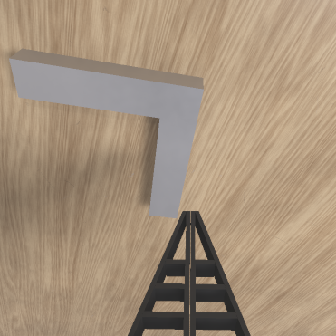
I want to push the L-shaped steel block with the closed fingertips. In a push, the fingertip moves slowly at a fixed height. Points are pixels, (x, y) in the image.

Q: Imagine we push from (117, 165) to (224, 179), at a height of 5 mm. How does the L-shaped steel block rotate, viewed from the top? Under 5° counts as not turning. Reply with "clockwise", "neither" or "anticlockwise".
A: anticlockwise
